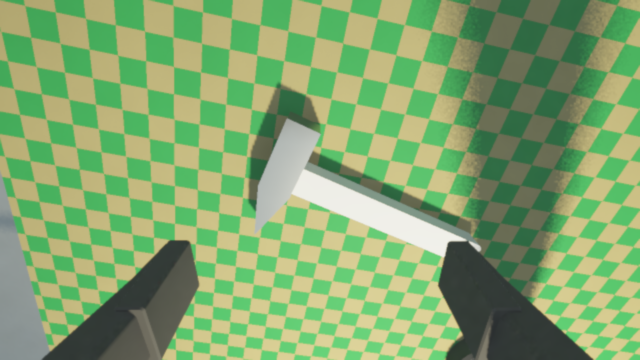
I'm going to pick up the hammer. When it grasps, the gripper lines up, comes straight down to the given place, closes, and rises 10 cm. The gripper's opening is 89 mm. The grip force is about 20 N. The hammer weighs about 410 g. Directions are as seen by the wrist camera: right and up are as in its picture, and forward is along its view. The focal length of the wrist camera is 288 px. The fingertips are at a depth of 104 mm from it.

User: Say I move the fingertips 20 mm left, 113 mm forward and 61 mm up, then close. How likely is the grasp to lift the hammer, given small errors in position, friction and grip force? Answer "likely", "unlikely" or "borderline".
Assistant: likely

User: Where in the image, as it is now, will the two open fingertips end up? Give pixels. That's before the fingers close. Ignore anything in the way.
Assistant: [234, 138] and [352, 139]

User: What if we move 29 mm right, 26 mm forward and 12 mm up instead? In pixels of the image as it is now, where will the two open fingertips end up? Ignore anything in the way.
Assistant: [284, 221] and [481, 221]

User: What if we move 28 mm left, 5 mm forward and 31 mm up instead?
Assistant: [127, 177] and [362, 177]

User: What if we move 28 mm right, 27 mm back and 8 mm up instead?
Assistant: [257, 264] and [590, 265]

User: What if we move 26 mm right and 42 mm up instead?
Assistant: [268, 148] and [513, 148]

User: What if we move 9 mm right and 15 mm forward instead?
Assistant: [233, 252] and [448, 253]

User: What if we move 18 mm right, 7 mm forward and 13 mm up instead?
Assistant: [250, 223] and [481, 224]

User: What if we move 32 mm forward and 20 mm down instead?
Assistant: [225, 286] and [412, 287]

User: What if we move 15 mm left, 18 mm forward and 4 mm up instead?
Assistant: [179, 241] and [389, 242]
